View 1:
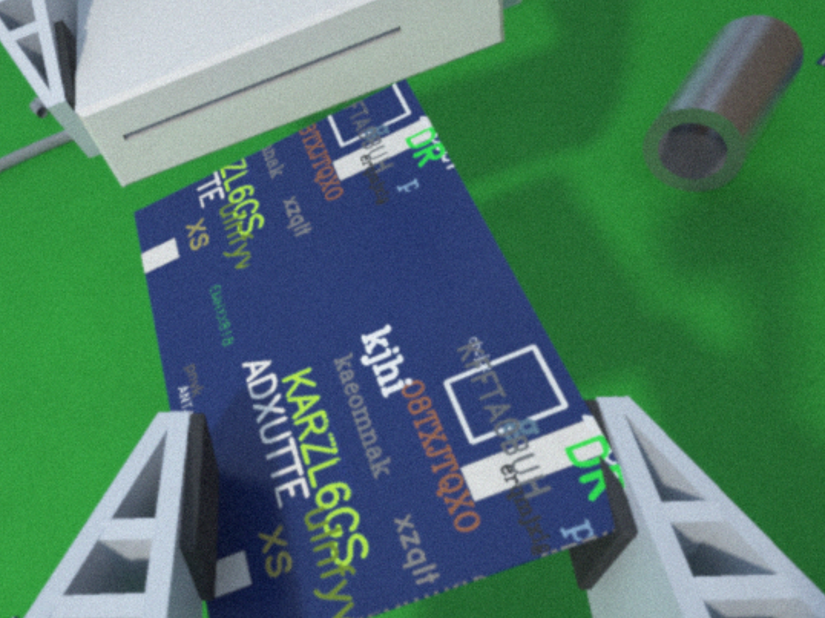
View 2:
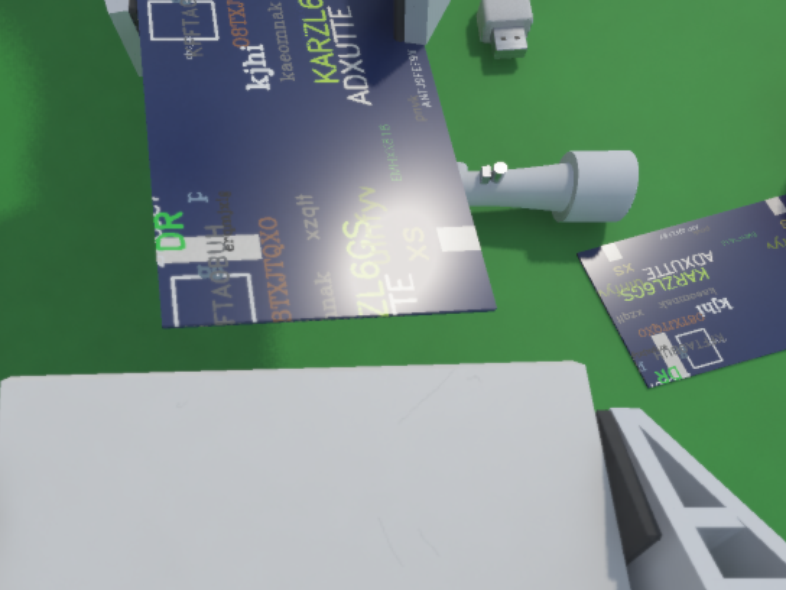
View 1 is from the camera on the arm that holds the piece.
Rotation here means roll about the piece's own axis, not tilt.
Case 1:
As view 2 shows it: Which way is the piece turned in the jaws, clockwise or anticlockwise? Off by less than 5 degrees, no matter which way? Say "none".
clockwise
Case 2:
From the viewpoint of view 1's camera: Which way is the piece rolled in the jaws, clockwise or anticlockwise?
anticlockwise
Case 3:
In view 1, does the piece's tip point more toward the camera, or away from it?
away
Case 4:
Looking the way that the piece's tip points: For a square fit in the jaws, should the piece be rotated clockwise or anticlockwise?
clockwise
